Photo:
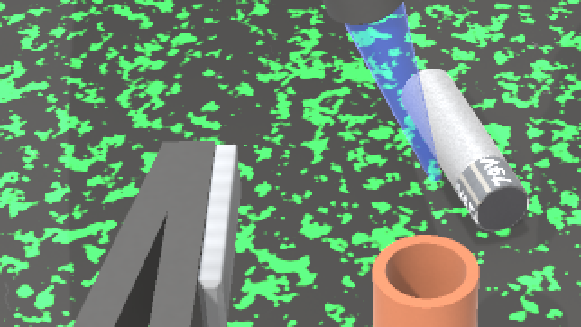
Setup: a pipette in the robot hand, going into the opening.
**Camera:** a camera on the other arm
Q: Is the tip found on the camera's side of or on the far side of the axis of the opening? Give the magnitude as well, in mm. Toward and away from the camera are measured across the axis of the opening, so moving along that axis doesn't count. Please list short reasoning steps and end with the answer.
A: Tip at [435, 177], opening at [426, 270]
Gap along the axis ≈ 9.2 mm
Pushed straight in, it lands at [434, 213]
Its miss has a component of 57.0 px away from the camera
Scale that way ≈ 3.5 px/mm
Offset = 57.0 / 3.5 = 16.3 mm
=> far side, 16.3 mm
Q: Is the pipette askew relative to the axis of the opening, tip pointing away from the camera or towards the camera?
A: away
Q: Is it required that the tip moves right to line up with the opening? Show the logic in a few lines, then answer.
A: Tip at [435, 177], opening at [426, 270]
Gap along the axis ≈ 9.2 mm
Pushed straight in, it lands at [434, 213]
Its miss has a component of 7.4 px right
Scale that way ≈ 5.22 px/mm
Offset = 7.4 / 5.22 = 1.4 mm
=> no
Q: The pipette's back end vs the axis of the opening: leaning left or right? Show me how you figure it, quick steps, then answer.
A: Tip at [435, 177]
30 mm back along its center line: [393, 65]
If it were straight, that would be at [437, 48]
The difference has a component of 43.7 px left
At about 5.6 px/mm, that's 43.7 / 5.6 = 7.8 mm
Its back end leans asin(7.8 / 30) = 15° that way, so its tip points right
=> left
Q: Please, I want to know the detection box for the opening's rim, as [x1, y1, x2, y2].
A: [385, 243, 466, 298]
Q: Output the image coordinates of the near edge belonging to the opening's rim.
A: [425, 298]
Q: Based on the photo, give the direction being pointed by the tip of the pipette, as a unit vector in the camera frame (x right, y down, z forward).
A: [0.27, 0.64, 0.72]
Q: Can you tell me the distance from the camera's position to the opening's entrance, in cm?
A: 30.1 cm
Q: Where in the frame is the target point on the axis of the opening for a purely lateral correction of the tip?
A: [426, 234]
